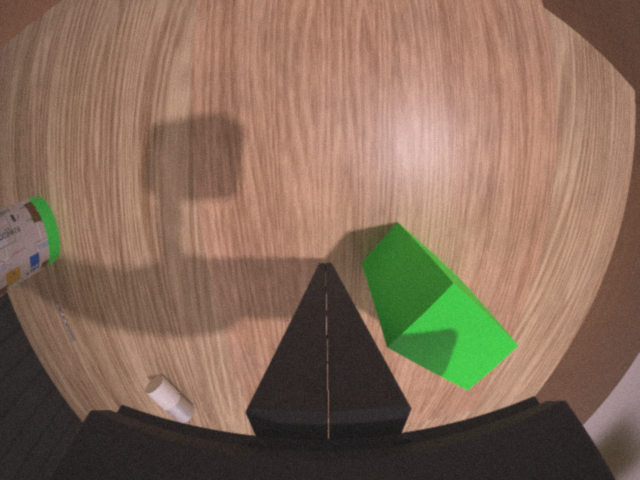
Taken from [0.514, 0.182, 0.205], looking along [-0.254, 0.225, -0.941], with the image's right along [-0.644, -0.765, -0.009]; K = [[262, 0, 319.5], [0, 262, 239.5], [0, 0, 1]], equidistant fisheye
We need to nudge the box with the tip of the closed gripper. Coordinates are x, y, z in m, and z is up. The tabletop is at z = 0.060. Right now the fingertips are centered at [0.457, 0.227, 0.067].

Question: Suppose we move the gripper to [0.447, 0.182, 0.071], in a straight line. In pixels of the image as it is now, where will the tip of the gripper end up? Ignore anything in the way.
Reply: [398, 245]

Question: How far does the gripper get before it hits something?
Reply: About 0.010 m

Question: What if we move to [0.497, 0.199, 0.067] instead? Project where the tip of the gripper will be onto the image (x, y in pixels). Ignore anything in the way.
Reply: [317, 193]

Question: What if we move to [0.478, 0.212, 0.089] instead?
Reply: [321, 250]
